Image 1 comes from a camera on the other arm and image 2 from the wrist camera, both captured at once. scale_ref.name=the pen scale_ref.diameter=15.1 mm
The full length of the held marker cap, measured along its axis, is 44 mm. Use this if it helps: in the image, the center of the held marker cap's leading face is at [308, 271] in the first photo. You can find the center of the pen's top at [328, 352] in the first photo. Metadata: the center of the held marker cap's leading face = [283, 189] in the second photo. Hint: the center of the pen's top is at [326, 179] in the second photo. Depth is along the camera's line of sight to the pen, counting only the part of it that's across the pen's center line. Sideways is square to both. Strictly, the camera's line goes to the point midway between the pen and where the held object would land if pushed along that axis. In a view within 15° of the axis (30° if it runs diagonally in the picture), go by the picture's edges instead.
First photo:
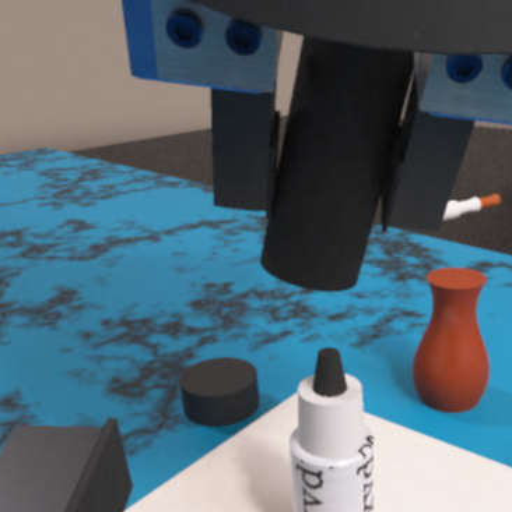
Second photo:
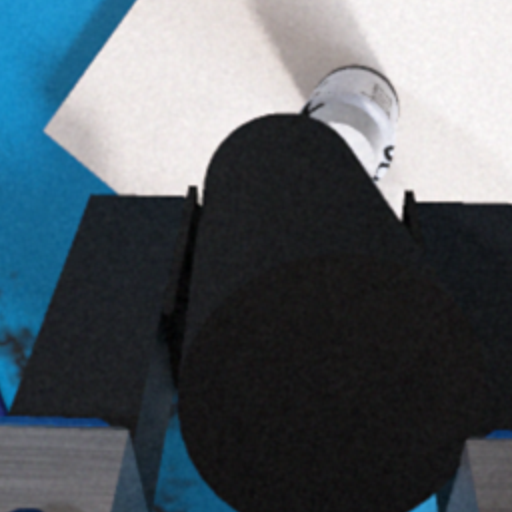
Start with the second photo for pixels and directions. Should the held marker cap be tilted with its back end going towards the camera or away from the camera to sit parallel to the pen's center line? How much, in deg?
Away, 6°
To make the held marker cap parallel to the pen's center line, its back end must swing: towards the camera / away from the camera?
Away
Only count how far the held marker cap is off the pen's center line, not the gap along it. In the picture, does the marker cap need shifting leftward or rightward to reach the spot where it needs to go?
It needs shifting rightward.
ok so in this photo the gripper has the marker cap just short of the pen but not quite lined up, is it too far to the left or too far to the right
too far to the left
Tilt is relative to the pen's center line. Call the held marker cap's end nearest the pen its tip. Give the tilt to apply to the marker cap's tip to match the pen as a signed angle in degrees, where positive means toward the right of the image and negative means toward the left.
+13°
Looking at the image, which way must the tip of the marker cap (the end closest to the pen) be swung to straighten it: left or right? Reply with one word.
right
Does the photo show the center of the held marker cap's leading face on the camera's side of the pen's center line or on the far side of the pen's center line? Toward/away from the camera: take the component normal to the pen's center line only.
Camera's side
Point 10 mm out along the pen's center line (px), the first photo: [327, 308]
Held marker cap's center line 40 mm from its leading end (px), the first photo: [357, 61]
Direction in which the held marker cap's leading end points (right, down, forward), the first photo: [-0.22, 0.88, 0.42]
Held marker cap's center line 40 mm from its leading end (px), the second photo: [326, 368]
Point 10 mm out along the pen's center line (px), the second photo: [317, 202]
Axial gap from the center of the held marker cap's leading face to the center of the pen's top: 16.7 mm
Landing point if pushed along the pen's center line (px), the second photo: [303, 154]
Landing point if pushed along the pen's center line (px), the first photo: [312, 344]
